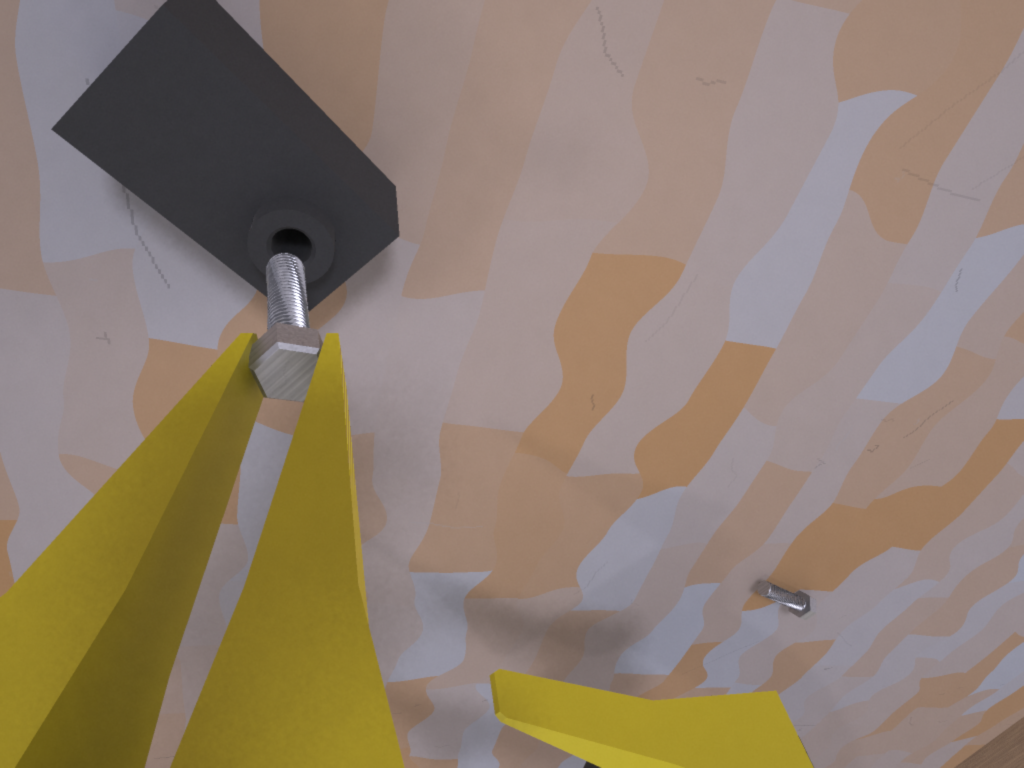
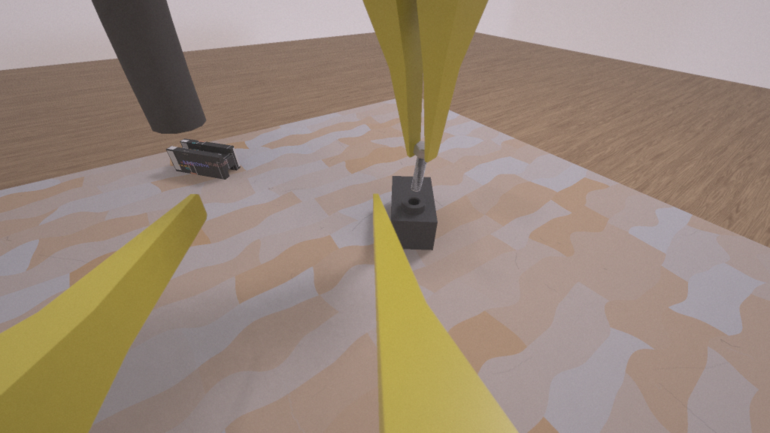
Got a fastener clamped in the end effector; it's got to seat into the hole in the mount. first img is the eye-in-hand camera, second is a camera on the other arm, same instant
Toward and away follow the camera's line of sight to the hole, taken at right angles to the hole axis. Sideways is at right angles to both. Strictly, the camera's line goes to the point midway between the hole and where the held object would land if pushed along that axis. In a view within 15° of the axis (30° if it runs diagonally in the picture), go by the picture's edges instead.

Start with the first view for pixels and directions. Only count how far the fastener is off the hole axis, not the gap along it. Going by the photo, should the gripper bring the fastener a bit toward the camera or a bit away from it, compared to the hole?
A bit away from the camera, 1.1 mm.
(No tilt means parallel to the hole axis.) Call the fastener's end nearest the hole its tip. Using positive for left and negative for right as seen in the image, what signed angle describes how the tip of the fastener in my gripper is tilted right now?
6°
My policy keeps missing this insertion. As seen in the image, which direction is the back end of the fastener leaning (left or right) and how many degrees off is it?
Right, 6 degrees
